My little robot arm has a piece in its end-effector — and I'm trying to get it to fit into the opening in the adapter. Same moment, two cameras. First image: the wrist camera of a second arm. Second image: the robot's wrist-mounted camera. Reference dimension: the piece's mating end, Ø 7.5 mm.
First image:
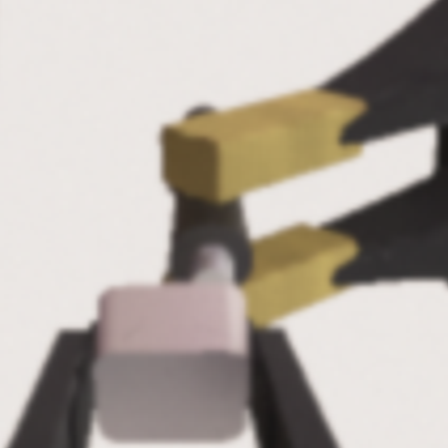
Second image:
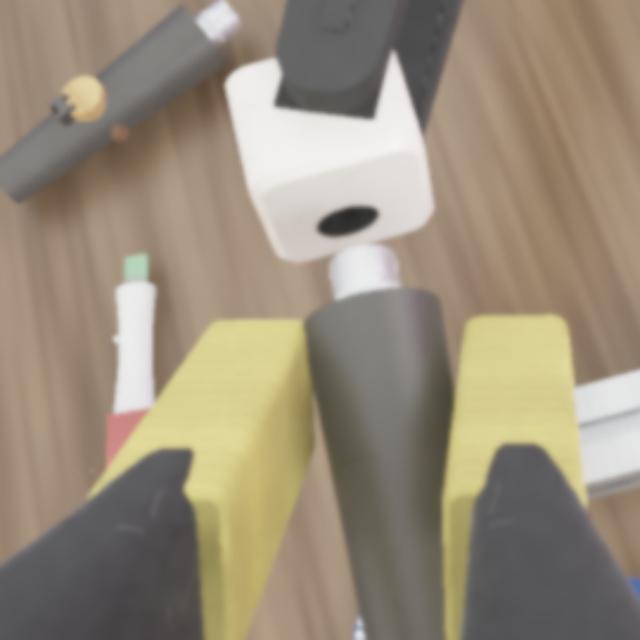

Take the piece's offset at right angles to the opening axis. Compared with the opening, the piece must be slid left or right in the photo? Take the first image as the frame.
Left

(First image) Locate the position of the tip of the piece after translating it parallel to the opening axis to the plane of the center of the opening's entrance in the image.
(214, 327)

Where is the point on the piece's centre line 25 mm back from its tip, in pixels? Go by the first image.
(207, 207)

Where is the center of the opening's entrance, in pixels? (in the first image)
(152, 330)

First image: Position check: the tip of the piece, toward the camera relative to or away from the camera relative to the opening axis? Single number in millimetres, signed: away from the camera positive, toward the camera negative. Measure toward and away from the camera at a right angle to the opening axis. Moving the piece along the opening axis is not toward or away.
-0.4

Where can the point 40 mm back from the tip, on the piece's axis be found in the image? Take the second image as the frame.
(427, 637)

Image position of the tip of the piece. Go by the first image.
(212, 286)

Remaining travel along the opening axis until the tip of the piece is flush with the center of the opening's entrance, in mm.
10.2 mm

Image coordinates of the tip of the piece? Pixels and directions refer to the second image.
(362, 259)

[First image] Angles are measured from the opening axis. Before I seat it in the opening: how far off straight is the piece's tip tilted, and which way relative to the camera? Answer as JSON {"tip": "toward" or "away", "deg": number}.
{"tip": "toward", "deg": 5}

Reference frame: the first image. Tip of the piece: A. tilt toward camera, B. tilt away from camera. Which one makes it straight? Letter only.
B

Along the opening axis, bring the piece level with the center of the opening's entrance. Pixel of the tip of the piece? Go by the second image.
(341, 182)

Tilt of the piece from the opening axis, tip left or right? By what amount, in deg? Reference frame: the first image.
0°

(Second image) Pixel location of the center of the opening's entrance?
(348, 221)

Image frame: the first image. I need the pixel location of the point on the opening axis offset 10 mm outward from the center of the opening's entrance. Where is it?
(152, 290)
